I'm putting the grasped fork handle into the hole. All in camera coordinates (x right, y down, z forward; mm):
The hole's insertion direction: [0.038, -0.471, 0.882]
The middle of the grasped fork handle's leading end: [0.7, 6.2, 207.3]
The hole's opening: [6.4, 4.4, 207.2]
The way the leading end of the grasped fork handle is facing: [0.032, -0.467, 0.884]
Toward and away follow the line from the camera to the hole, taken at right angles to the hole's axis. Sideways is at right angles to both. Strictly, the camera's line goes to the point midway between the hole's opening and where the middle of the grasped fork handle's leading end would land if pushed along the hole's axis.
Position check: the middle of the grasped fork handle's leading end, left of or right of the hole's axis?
Left
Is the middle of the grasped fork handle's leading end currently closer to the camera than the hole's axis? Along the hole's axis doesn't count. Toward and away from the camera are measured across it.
No
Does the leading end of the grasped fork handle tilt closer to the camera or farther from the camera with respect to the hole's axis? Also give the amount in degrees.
0°
